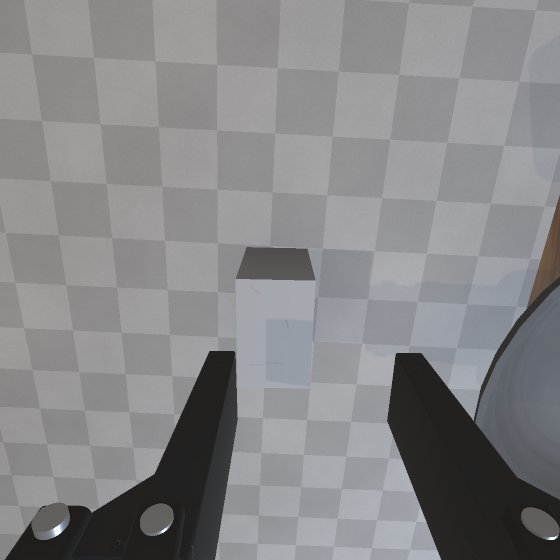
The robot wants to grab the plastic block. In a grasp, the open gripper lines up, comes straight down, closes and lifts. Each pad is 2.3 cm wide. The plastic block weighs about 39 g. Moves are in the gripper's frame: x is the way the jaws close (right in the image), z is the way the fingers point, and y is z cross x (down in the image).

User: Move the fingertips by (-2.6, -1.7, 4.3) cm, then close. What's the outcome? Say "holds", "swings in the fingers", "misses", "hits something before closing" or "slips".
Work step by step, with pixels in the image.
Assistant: Open fingertips: (180, 279) and (296, 280)
Their height above the table: 2.1 cm
Way in: a finger hits the plastic block at (298, 332).
Answer: hits something before closing
